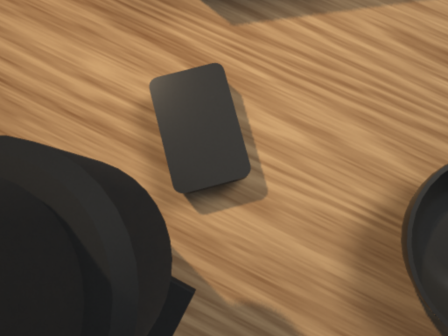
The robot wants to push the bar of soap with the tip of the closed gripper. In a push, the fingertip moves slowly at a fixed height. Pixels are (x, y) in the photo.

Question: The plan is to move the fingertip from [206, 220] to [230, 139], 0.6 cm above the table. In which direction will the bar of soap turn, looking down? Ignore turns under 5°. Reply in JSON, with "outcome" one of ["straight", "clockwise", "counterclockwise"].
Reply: {"outcome": "counterclockwise"}
